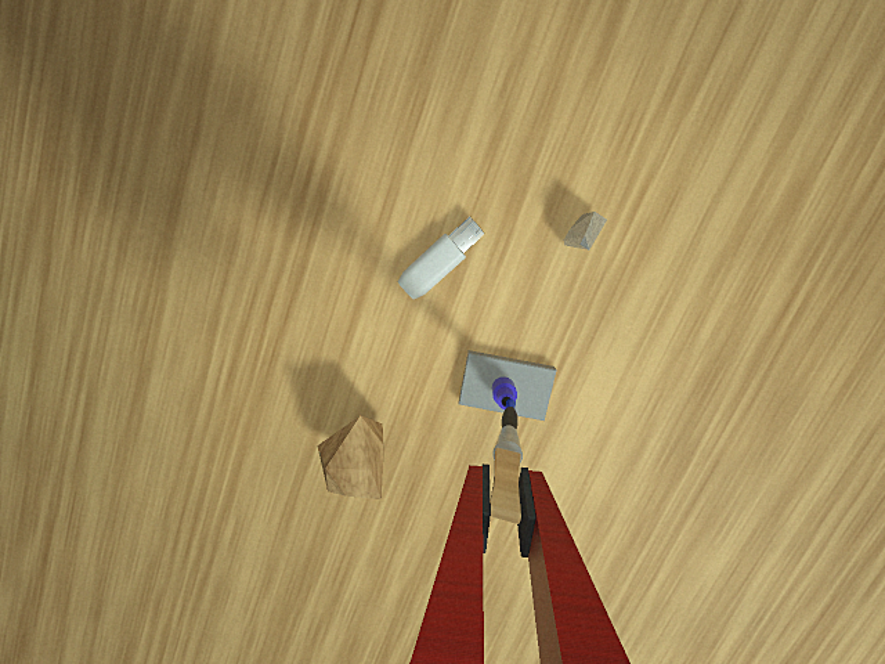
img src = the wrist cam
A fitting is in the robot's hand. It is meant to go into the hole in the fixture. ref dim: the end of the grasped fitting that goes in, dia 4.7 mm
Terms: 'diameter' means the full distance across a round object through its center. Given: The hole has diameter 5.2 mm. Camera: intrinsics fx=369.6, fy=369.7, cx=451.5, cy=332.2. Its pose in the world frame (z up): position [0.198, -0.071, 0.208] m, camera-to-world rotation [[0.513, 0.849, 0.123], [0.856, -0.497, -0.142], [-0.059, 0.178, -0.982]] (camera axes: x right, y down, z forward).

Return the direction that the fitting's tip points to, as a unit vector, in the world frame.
[0.06, 0.10, -0.99]

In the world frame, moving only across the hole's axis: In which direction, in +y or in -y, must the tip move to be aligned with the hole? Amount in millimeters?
-y, 1.6 mm

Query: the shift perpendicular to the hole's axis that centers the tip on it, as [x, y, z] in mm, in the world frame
[-0.9, -1.6, 0.0]

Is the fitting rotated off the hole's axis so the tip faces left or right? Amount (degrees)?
right, 6°

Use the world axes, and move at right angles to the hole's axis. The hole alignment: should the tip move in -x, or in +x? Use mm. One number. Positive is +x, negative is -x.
-0.9
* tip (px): (510, 403)
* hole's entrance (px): (506, 401)
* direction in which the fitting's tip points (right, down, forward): [0.18, -0.18, 0.97]
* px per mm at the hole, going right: 2.0
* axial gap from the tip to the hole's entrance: 1.9 mm
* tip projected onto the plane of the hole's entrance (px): (510, 401)
